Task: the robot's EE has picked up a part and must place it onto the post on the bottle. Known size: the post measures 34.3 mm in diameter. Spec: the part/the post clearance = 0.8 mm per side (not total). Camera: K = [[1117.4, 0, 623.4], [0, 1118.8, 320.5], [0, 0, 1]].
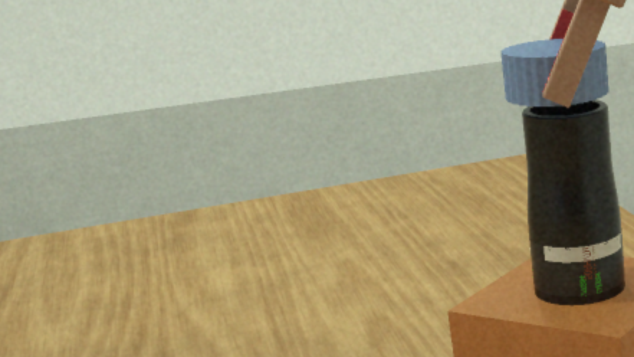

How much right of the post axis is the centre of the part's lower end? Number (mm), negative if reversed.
-2.5

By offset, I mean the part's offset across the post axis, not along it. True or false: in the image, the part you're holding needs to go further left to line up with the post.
False

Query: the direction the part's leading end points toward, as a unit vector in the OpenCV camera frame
[0.06, 0.92, 0.40]

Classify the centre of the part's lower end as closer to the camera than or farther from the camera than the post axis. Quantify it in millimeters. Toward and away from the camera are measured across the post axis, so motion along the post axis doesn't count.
Hard to tell from this view: somewhere between 3.0 mm closer and 8.0 mm farther. I'd look again from closer, or from another side.

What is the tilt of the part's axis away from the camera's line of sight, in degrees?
78

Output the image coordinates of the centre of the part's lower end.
(557, 94)

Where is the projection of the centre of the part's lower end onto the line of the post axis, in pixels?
(563, 94)

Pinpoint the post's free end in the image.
(564, 107)

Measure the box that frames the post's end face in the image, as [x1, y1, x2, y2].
[523, 98, 606, 117]

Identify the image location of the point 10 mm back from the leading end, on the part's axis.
(555, 69)

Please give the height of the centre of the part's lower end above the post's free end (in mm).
5.1

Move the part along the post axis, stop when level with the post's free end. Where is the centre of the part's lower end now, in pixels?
(558, 107)
